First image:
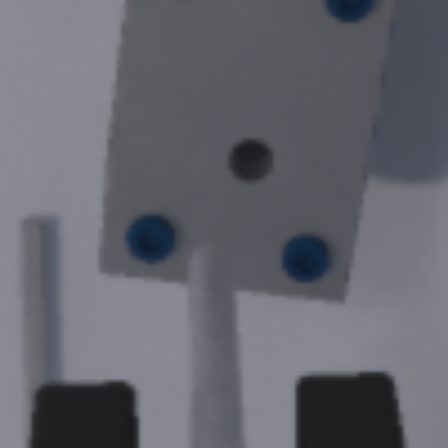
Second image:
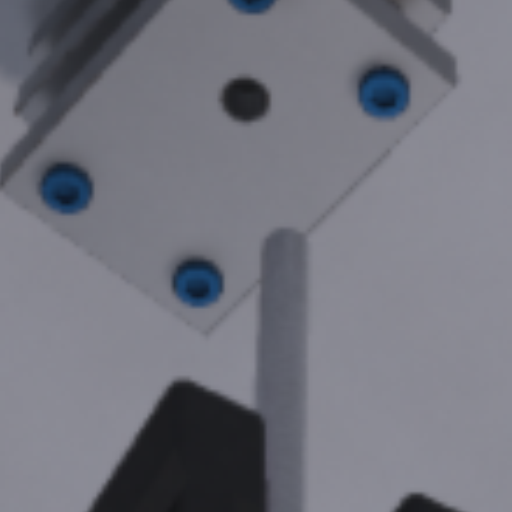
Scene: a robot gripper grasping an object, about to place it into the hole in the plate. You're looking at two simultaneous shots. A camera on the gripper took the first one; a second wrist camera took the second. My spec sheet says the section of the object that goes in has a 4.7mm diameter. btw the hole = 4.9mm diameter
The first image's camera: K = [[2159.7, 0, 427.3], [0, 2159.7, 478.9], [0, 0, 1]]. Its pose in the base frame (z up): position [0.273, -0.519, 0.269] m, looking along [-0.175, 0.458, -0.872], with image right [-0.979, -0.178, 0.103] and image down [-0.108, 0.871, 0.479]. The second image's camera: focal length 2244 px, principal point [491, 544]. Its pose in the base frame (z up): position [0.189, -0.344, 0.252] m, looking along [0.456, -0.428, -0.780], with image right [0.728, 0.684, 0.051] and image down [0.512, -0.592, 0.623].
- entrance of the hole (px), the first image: [251, 161]

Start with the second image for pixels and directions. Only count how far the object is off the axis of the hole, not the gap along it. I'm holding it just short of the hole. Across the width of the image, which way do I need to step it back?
To the left.

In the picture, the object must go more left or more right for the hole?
More left
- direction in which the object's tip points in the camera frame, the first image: [-0.10, -0.48, 0.87]
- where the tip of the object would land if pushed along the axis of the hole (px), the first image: [207, 171]

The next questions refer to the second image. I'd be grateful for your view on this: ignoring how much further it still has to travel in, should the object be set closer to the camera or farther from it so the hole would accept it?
closer

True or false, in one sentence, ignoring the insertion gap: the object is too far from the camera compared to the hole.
True, it is too far from the camera.
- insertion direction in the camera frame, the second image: [-0.05, -0.62, 0.78]
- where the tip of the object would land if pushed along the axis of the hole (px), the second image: [291, 115]
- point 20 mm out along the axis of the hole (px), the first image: [257, 228]
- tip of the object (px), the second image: [286, 248]
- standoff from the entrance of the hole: 27.1 mm
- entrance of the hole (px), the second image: [245, 100]
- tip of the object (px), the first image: [211, 265]
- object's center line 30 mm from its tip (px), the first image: [216, 396]
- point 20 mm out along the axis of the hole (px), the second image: [238, 195]
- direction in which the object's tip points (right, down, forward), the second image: [-0.05, -0.62, 0.78]
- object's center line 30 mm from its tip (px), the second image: [279, 430]

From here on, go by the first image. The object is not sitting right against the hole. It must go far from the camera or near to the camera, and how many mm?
Near to the camera, by 0.9 mm.

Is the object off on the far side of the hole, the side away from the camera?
Yes
